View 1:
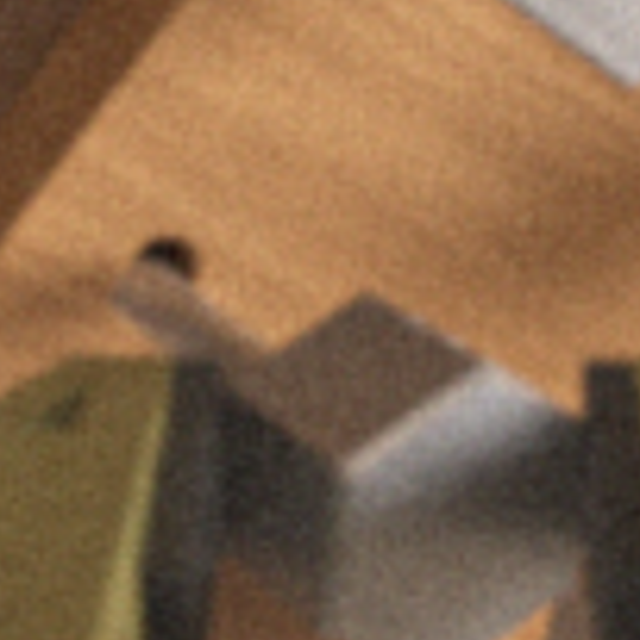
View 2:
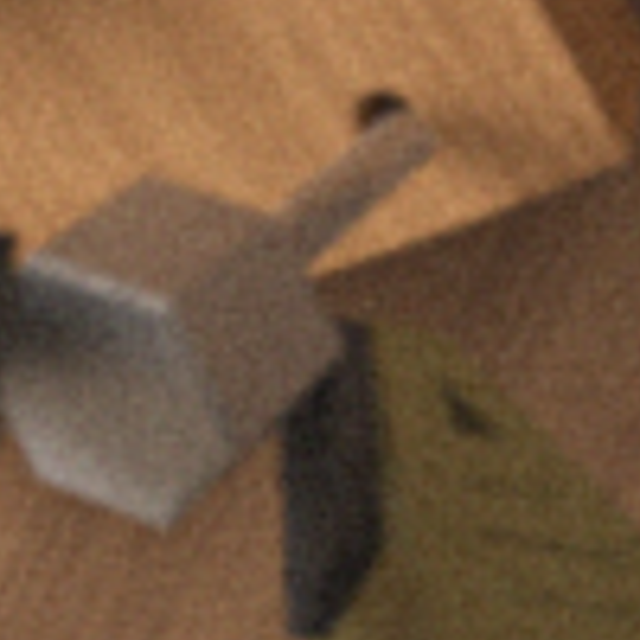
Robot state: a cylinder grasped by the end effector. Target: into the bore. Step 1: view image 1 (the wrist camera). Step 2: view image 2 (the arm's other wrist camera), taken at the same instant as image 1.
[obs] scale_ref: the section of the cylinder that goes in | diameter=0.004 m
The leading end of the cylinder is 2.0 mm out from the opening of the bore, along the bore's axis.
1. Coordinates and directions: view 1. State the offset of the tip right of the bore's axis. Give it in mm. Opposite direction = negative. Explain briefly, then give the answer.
Tip at [141, 292], bore at [166, 267]
Gap along the axis ≈ 2.0 mm
Pushed straight in, it lands at [136, 278]
Its miss has a component of 32.2 px left
Scale that way ≈ 16.55 px/mm
Offset = 32.2 / 16.55 = 1.9 mm
Answer: -1.9
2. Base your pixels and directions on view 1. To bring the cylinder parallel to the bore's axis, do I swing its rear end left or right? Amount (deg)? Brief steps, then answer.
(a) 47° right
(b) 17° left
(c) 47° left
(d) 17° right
Tip at [141, 292]
30 mm back along its center line: [417, 497]
If it were straight, that would be at [244, 558]
The difference has a component of 184.8 px right
At about 20.99 px/mm, that's 184.8 / 20.99 = 8.8 mm
Its rear end leans asin(8.8 / 30) = 17° that way, so its tip points left
Answer: b
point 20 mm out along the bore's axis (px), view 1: [232, 424]
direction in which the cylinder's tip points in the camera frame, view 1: [-0.54, -0.25, 0.80]
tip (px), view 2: [407, 139]
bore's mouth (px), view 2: [383, 118]
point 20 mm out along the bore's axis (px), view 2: [313, 292]
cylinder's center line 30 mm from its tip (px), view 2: [143, 359]
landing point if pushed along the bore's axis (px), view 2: [413, 123]
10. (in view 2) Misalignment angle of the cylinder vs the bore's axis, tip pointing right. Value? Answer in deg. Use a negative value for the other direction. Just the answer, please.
17
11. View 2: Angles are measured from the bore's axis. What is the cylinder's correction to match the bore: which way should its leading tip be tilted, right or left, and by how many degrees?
Left, 17 degrees
